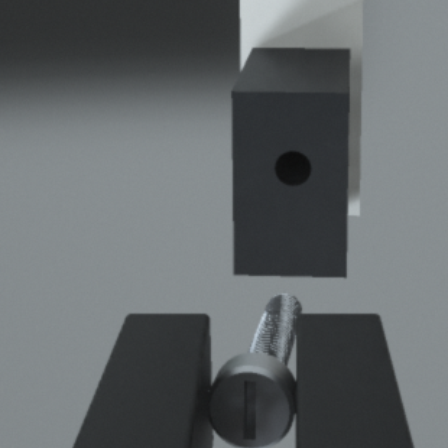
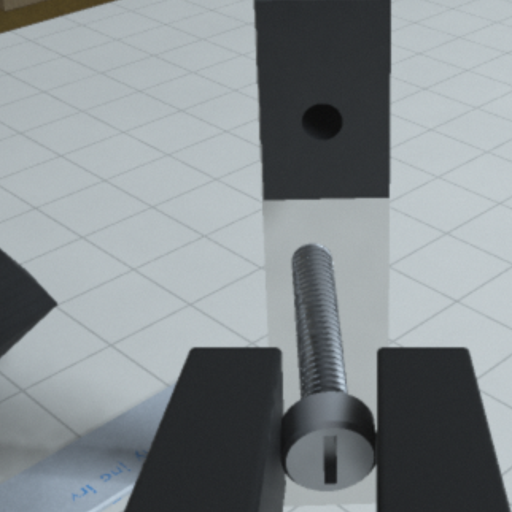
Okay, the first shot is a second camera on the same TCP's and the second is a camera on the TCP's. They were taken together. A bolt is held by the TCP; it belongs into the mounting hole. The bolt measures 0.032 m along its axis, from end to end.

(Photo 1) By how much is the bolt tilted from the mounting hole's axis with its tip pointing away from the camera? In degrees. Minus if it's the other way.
5

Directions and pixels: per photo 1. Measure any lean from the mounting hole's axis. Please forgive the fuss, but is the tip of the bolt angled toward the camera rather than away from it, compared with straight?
No

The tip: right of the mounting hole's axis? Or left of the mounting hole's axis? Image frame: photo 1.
Right

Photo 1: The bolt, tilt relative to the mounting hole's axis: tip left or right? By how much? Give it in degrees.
Right, 4°

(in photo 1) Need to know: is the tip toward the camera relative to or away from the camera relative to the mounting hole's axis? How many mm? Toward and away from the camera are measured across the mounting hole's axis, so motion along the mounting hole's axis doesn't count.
Away, 4.4 mm

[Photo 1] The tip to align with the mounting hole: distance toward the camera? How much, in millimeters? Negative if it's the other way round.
4.4
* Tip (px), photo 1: (284, 309)
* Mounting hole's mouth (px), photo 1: (293, 168)
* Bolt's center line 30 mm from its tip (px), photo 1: (252, 402)
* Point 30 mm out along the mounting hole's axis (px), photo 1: (281, 228)
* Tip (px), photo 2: (311, 258)
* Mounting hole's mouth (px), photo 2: (322, 122)
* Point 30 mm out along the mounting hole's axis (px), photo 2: (324, 216)
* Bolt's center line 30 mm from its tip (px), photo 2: (328, 444)
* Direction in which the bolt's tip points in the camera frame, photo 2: [-0.10, -0.49, 0.86]
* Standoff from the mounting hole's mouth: 48.3 mm
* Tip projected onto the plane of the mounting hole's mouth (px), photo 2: (311, 95)
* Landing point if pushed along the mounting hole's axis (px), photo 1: (301, 193)

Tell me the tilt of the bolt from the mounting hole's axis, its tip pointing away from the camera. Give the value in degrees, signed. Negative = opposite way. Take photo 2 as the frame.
-6

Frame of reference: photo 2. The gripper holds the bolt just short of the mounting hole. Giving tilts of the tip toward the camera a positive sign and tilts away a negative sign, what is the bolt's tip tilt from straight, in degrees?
+6°
